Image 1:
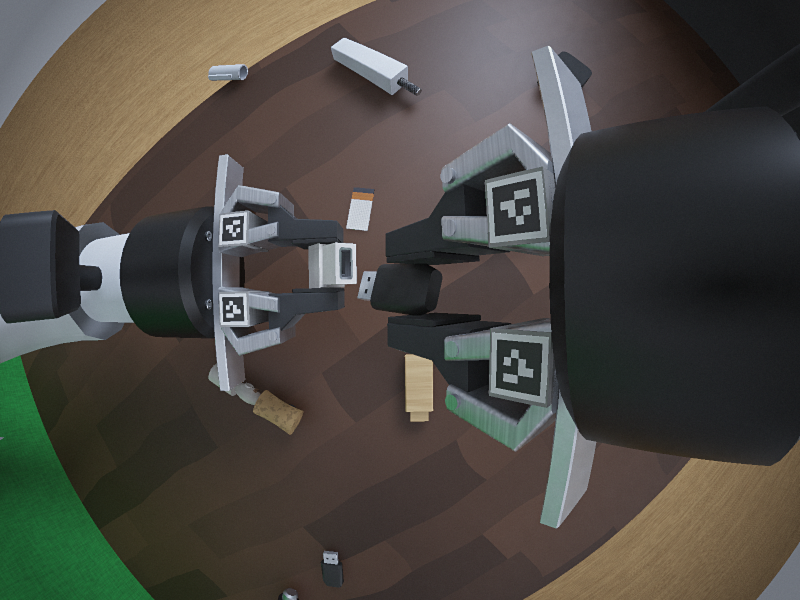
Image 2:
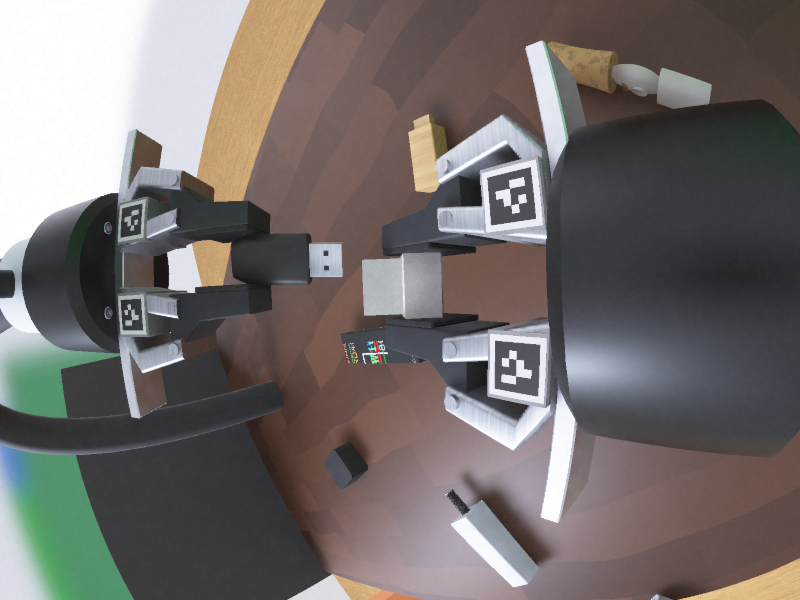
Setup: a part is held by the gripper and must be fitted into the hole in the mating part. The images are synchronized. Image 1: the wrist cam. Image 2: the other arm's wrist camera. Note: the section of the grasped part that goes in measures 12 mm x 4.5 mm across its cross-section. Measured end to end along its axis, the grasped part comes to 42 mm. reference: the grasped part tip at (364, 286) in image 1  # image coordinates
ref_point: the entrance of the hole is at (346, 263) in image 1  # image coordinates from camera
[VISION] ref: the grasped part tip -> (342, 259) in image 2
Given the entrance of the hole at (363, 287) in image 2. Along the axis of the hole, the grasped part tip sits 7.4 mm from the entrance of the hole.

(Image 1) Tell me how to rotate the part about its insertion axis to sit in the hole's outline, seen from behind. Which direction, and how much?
Counterclockwise, 16 degrees
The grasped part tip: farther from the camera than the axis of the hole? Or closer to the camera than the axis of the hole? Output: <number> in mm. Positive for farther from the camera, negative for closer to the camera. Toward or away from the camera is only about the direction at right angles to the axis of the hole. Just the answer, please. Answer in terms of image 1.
4
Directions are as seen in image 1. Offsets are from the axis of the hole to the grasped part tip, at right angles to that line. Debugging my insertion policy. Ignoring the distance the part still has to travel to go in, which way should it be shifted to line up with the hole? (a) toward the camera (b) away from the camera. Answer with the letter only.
a
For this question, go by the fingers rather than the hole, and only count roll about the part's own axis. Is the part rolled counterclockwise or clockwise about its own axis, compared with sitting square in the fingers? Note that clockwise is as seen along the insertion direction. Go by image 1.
clockwise
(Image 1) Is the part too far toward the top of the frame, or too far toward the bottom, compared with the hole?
Too far toward the bottom
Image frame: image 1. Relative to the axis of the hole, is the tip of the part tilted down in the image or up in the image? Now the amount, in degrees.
3° up
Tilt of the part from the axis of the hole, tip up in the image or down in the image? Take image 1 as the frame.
up
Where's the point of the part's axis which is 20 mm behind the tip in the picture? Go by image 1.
(392, 287)
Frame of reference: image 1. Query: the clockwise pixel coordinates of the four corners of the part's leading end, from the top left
(363, 271), (371, 274), (365, 300), (356, 298)
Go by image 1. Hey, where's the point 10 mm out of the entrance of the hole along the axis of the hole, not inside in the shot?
(358, 261)
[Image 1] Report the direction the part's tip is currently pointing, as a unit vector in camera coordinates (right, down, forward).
[-0.64, -0.07, 0.76]
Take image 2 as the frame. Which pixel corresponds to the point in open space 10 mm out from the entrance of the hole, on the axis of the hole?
(334, 288)
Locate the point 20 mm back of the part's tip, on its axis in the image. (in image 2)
(289, 259)
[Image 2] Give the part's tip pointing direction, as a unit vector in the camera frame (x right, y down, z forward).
[1.00, 0.02, 0.06]
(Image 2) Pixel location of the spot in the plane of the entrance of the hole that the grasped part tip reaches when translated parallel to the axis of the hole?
(363, 258)
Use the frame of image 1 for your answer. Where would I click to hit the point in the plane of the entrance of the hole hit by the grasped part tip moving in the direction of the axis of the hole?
(355, 286)
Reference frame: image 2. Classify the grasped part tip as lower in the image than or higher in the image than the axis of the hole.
higher
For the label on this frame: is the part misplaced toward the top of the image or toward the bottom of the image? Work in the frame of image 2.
Top
